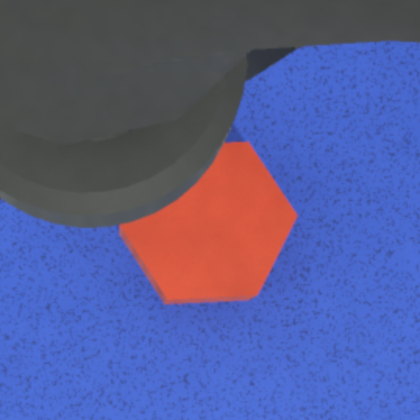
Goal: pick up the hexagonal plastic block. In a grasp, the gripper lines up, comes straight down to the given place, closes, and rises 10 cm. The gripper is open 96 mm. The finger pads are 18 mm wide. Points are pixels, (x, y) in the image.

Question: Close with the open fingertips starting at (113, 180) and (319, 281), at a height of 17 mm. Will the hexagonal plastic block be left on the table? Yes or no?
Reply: No
